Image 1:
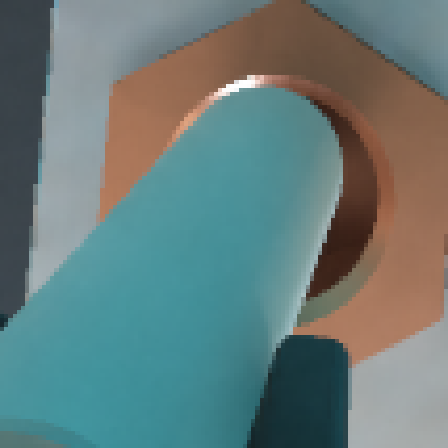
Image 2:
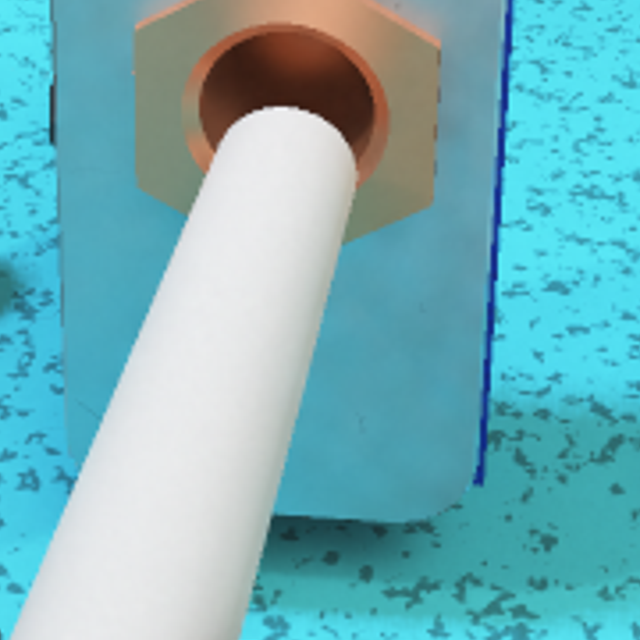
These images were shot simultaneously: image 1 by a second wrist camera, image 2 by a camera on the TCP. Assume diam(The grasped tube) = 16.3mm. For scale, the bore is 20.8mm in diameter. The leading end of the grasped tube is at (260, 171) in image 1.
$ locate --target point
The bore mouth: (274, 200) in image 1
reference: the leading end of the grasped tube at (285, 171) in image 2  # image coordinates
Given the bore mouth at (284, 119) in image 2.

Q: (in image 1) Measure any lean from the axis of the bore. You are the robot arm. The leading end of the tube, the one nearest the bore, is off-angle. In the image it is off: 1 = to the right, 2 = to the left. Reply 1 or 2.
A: 2
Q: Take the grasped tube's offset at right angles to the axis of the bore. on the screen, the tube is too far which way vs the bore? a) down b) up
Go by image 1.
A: b
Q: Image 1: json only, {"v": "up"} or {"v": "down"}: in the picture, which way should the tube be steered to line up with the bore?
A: {"v": "down"}
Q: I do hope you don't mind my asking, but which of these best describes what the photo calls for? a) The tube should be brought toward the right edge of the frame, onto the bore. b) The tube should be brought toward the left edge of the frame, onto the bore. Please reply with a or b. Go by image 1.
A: a
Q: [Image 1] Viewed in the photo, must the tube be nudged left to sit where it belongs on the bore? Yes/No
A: No
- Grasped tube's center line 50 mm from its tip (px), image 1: (194, 282)
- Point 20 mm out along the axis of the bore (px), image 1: (244, 238)
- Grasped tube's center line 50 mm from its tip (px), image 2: (192, 446)
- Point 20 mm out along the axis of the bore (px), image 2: (261, 206)
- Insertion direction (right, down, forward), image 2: [0.06, -0.34, 0.94]
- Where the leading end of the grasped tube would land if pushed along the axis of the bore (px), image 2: (291, 147)
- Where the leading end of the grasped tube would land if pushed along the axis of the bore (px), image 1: (268, 162)
